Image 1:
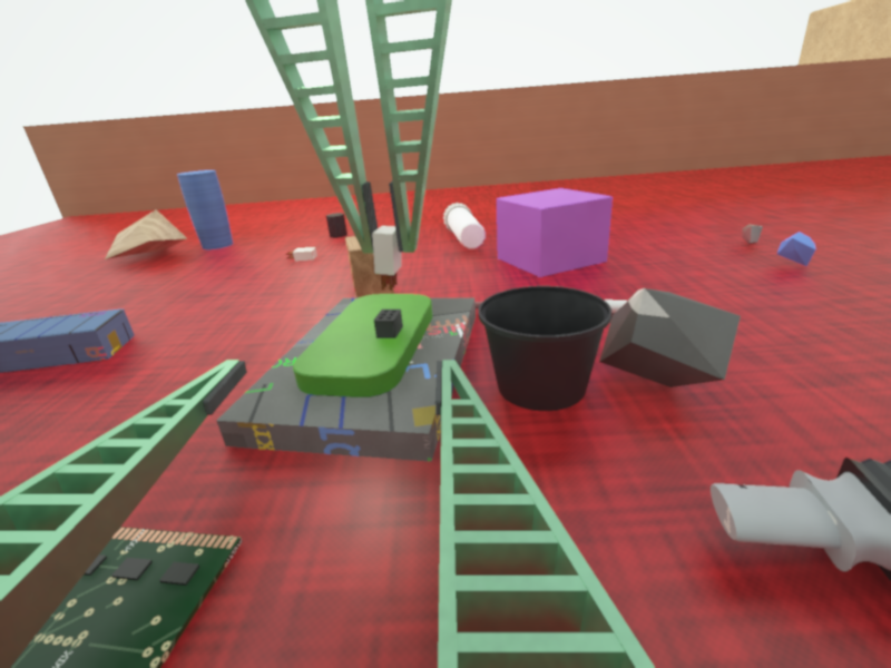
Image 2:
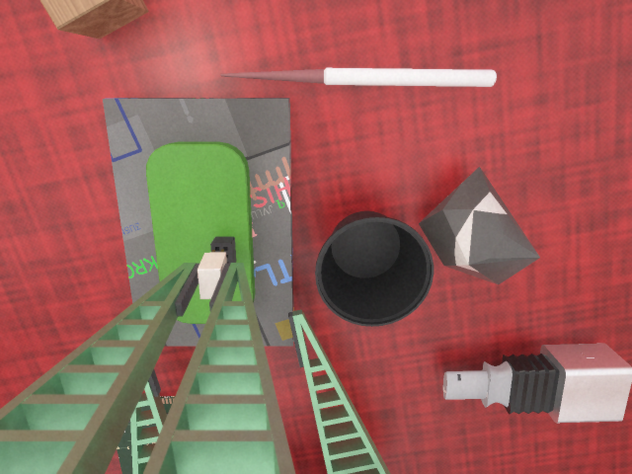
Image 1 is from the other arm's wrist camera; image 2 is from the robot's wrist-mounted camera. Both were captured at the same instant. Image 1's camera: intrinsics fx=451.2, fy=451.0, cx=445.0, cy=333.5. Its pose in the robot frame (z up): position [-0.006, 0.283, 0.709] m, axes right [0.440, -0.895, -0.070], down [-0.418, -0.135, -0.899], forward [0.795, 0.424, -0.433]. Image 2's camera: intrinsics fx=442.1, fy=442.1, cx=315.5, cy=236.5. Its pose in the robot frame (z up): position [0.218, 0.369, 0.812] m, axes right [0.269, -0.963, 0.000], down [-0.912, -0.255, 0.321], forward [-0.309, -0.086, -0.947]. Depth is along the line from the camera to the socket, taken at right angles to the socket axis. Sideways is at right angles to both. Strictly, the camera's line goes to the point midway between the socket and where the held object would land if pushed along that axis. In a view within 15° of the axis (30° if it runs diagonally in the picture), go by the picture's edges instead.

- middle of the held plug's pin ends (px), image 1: (389, 286)
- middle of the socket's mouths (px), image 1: (387, 314)
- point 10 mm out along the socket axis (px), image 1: (384, 292)
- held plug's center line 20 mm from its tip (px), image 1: (387, 240)
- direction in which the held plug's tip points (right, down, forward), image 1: [-0.01, 0.89, 0.45]
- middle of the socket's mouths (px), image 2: (221, 256)
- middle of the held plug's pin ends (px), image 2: (219, 258)
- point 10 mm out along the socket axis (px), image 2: (216, 265)
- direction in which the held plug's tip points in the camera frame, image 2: [-0.08, -0.32, 0.94]
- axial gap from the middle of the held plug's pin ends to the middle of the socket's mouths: 11 mm
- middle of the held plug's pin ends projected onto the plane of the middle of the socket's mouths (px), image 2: (224, 249)
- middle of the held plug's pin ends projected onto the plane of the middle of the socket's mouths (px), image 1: (392, 311)
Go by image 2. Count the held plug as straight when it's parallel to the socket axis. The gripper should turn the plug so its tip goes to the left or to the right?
So the tip goes to the right.
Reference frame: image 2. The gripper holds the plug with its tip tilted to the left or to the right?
The tip is tilted to the left.
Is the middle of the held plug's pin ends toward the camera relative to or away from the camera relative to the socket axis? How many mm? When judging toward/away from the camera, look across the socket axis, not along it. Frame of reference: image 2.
toward, 4 mm
